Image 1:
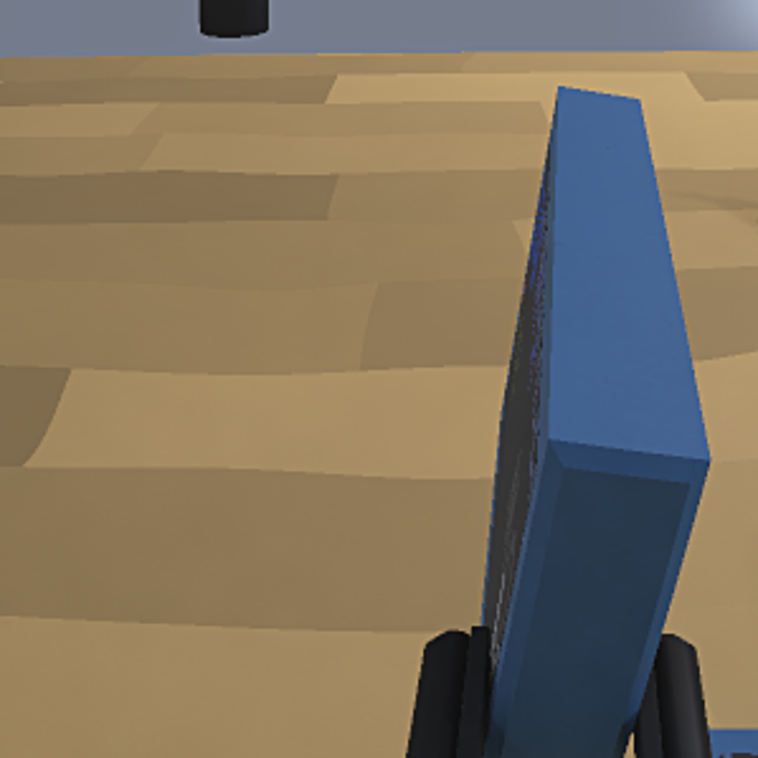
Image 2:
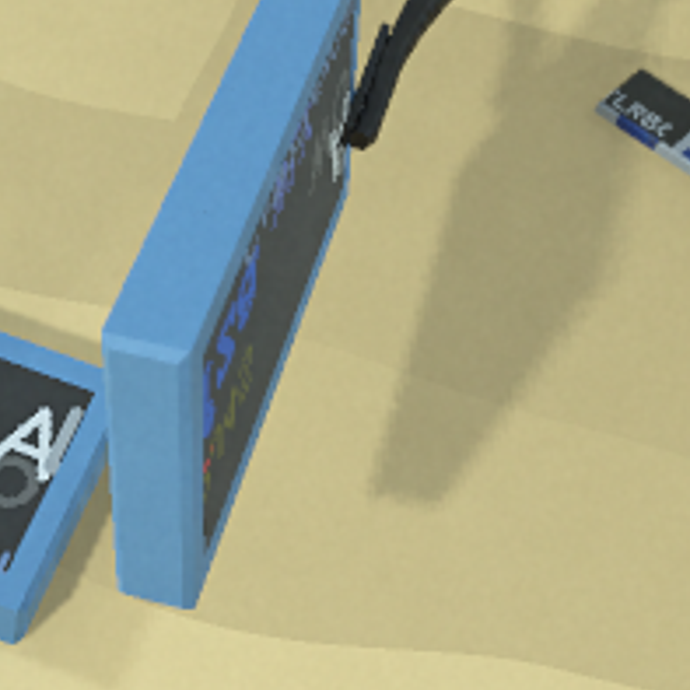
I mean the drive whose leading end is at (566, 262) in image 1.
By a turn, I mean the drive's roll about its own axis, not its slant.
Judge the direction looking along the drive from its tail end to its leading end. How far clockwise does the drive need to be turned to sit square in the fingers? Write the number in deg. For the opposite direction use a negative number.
-8.7
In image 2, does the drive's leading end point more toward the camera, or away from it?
toward
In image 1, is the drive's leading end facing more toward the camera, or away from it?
away
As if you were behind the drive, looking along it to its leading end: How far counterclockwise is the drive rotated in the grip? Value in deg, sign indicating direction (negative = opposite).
-8.7
